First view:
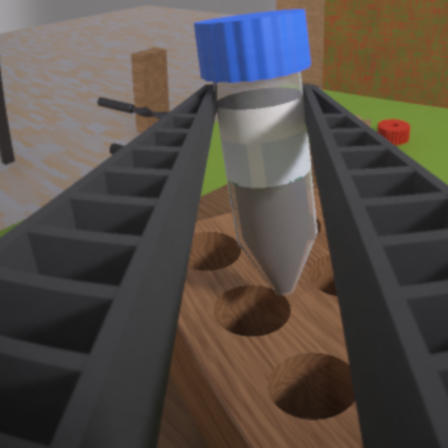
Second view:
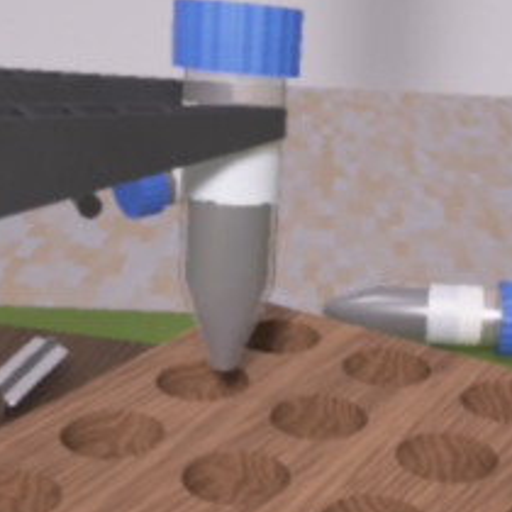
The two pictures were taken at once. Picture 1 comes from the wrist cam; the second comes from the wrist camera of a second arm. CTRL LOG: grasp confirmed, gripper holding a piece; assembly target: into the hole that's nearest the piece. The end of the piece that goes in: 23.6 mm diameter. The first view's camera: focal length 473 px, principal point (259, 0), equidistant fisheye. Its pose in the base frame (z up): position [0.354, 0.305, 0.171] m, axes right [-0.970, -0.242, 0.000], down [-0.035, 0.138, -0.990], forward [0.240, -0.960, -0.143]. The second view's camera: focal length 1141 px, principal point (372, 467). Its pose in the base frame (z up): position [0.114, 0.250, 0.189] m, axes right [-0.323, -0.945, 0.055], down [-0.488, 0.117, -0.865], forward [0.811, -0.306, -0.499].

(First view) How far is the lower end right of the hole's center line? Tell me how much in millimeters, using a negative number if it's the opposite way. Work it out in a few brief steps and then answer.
Lower end at (284, 290), hole at (252, 309)
Gap along the axis ≈ 7.9 mm
Pushed straight in, it lands at (283, 307)
Its miss has a component of 31.7 px right
Scale that way ≈ 3.17 px/mm
Offset = 31.7 / 3.17 = 10.0 mm
Final answer: 10.0
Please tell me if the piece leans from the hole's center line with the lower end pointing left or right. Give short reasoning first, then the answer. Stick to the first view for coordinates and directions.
Lower end at (284, 290)
50 mm back along its center line: (265, 145)
If it were straight, that would be at (288, 152)
The difference has a component of 23.1 px left
At about 3.73 px/mm, that's 23.1 / 3.73 = 6.2 mm
Its top leans asin(6.2 / 50) = 7° that way, so its lower end points right
Final answer: right
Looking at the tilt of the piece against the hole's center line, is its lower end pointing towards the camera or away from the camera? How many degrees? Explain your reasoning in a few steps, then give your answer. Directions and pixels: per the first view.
If it were straight, the piece would be seen about 47° from end-on
It's seen about 54° from end-on
Its top leans 54 - 47 = 7° away from the camera, so its lower end points towards the camera
Final answer: 7° towards
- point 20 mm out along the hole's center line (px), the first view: (251, 264)
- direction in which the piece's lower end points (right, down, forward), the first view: [0.12, 0.99, 0.02]
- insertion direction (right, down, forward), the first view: [0.00, 0.99, 0.14]
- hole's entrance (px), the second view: (202, 380)
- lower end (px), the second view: (222, 367)
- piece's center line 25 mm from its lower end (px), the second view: (226, 269)
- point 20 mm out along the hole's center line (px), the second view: (201, 309)
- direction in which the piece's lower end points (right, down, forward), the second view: [-0.09, 0.93, 0.35]
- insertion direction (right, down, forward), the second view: [-0.05, 0.86, 0.50]
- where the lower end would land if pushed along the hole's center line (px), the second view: (222, 395)
